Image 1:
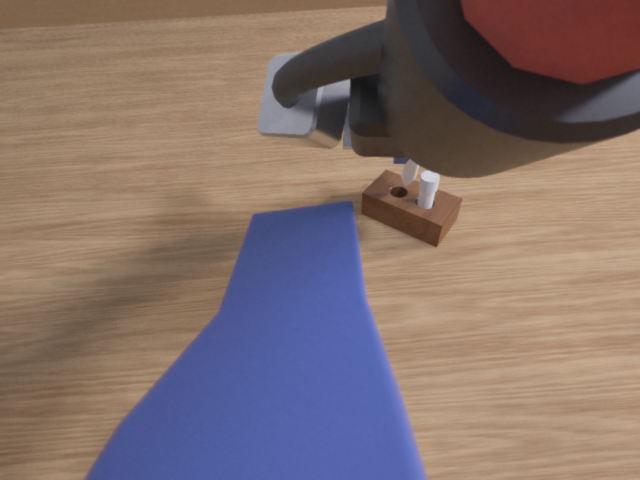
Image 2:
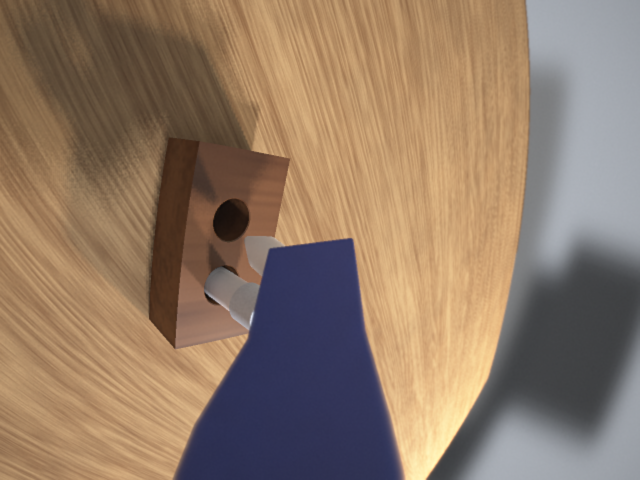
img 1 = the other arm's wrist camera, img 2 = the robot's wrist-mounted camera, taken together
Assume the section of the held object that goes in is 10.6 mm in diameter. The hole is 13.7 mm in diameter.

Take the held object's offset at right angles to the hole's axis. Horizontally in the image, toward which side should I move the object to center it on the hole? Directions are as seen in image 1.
The left.
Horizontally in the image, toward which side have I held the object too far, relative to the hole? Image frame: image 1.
The right.
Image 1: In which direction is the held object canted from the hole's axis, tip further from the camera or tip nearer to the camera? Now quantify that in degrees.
8° further
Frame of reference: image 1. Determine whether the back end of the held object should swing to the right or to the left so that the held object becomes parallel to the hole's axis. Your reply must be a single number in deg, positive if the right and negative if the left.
-5
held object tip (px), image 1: (405, 185)
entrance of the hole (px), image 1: (398, 191)
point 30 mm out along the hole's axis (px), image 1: (403, 158)
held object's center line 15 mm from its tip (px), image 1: (409, 170)
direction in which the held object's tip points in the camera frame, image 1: [-0.01, 0.58, 0.82]
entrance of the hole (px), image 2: (232, 220)
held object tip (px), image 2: (247, 239)
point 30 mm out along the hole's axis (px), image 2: (299, 249)
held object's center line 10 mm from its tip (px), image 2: (265, 254)
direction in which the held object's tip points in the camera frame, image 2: [-0.63, -0.41, 0.66]
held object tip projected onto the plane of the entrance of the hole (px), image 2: (235, 233)
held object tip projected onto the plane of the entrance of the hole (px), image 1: (404, 192)
